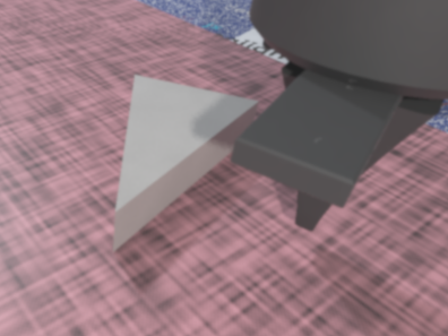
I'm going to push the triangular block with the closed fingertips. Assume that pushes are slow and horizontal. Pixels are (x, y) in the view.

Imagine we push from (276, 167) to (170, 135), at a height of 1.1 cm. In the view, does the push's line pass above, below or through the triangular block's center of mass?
Through it

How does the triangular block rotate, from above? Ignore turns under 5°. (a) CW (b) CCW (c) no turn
c
